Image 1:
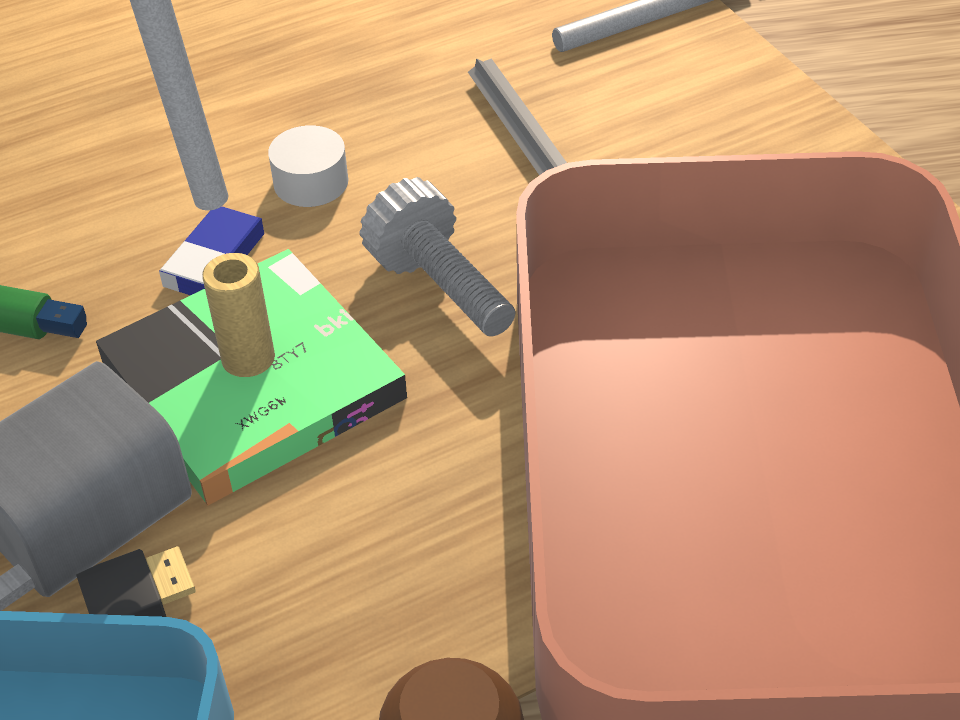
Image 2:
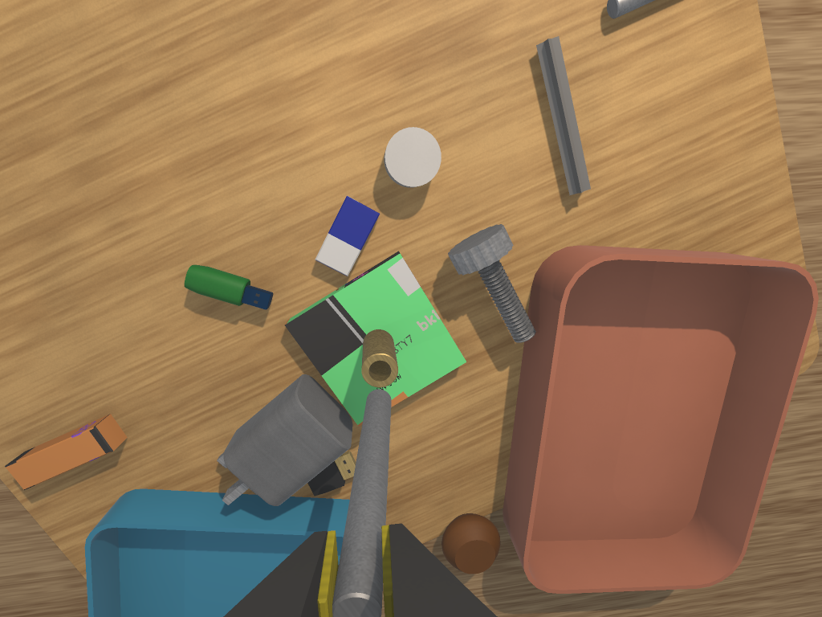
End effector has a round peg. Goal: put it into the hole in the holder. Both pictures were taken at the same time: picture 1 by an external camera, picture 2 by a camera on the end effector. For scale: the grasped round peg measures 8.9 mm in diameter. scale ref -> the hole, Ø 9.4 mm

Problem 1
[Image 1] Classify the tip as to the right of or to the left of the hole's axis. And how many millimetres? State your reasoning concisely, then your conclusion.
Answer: Tip at (211, 199), hole at (230, 271)
Gap along the axis ≈ 26.1 mm
Pushed straight in, it lands at (226, 272)
Its miss has a component of 3.8 px to the left
Scale that way ≈ 3.73 px/mm
Offset = 3.8 / 3.73 = 1.0 mm
=> Left, 1.0 mm
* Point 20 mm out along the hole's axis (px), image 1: (219, 216)
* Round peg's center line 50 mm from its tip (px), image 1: (162, 41)
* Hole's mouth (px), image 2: (380, 370)
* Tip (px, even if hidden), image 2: (379, 400)
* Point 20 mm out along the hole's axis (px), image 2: (381, 391)
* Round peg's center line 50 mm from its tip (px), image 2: (369, 493)
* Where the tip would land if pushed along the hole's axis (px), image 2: (377, 371)
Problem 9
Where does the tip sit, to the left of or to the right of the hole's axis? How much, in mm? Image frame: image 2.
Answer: Left, 1.0 mm
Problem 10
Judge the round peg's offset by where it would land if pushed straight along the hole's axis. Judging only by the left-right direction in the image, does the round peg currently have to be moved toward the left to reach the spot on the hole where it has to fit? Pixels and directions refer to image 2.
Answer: No
